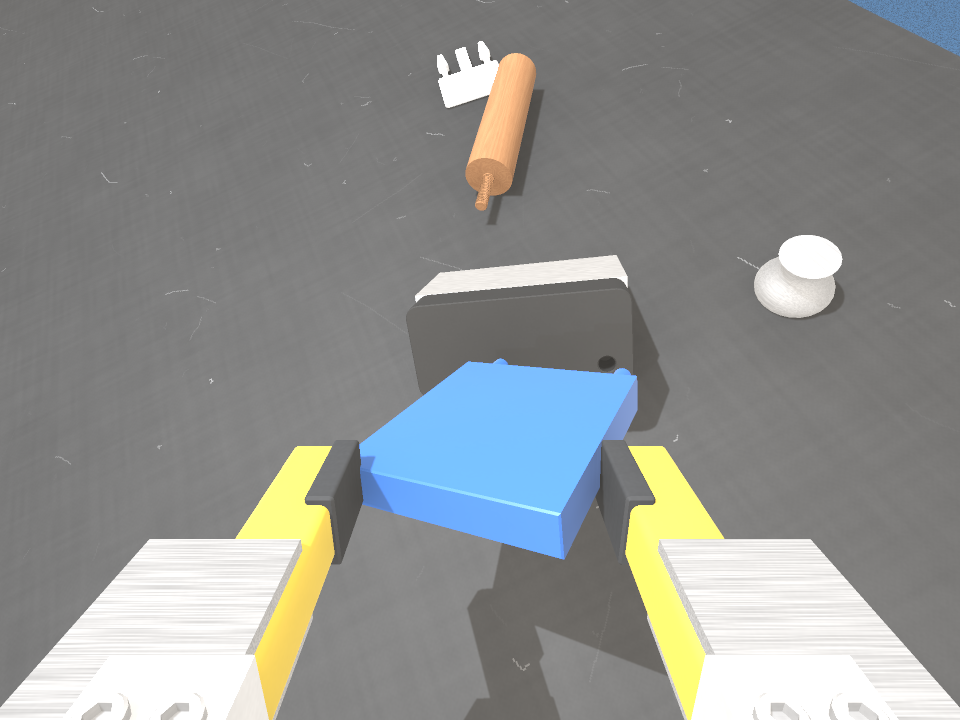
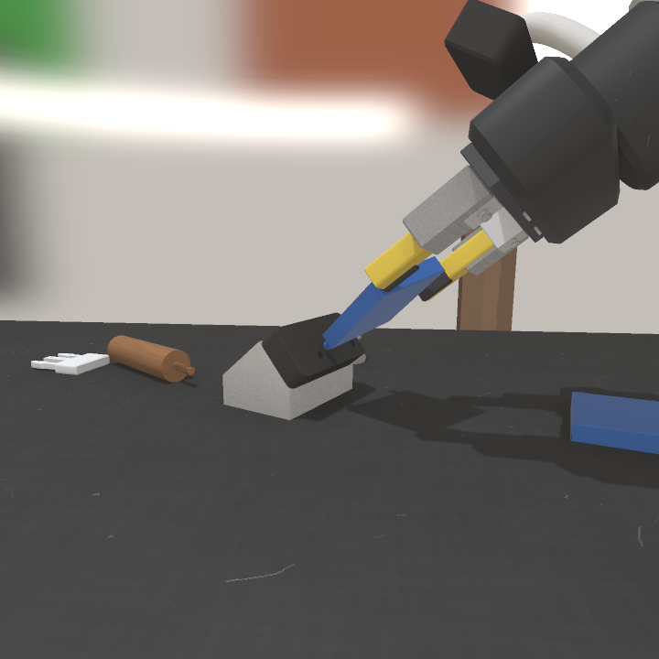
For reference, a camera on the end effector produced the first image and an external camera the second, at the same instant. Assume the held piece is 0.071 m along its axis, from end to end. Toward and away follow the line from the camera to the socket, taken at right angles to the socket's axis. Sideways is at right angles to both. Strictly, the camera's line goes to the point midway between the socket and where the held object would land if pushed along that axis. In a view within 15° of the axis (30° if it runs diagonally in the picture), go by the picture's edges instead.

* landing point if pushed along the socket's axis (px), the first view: (559, 358)
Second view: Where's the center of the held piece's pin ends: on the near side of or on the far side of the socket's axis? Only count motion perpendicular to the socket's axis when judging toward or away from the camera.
far side
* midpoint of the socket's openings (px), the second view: (338, 349)
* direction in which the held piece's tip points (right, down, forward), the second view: [-0.44, 0.47, 0.77]
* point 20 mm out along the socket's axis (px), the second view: (359, 331)
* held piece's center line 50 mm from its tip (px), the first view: (486, 451)
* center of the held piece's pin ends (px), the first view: (559, 369)
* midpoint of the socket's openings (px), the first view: (546, 368)
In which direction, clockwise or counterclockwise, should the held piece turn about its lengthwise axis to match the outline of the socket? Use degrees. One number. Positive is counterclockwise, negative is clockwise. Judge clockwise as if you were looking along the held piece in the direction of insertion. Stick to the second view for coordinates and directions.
1
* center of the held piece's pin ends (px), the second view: (349, 335)
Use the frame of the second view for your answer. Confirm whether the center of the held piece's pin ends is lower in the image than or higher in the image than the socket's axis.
higher
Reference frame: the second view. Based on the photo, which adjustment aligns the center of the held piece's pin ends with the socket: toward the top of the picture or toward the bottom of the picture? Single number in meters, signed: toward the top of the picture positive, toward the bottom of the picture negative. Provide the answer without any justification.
-0.002
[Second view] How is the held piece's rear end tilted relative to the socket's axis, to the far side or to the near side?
near side
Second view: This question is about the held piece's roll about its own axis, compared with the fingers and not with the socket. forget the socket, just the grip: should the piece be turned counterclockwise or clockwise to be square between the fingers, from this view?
clockwise
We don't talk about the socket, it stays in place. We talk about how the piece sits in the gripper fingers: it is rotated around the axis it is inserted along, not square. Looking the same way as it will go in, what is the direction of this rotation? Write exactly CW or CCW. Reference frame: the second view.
CCW
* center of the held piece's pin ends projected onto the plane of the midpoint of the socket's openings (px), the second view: (339, 343)
